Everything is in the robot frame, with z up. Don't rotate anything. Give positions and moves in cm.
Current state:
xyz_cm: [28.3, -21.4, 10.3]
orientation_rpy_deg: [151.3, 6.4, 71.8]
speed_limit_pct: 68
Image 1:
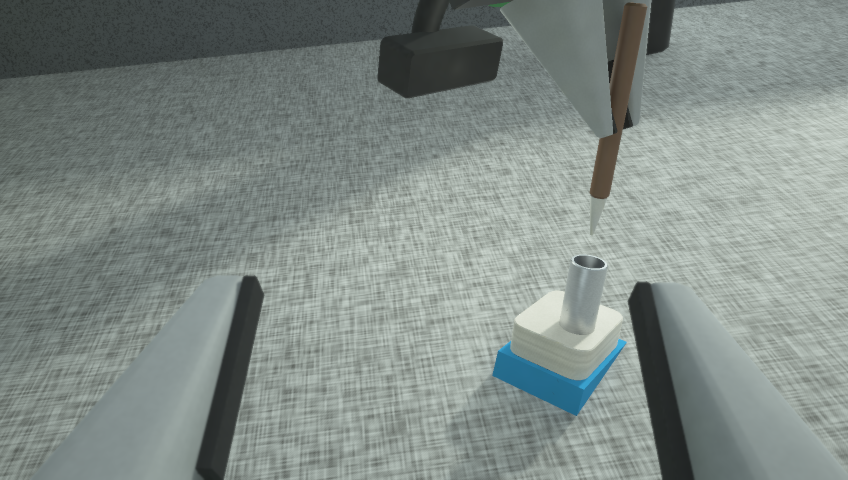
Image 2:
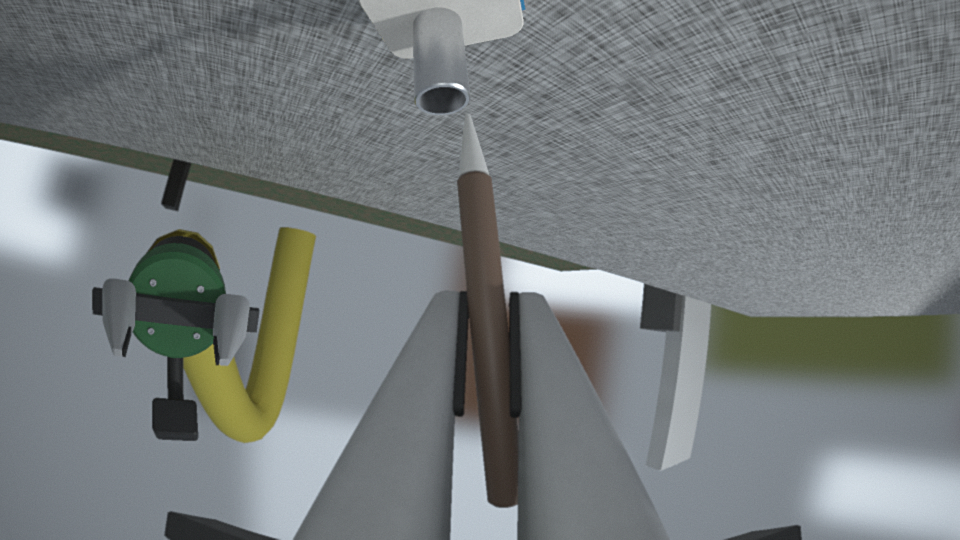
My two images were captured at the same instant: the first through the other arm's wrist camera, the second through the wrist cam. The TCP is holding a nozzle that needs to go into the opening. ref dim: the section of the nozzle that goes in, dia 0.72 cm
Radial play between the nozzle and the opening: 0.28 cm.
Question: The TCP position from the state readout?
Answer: [28.3, -21.4, 10.3]
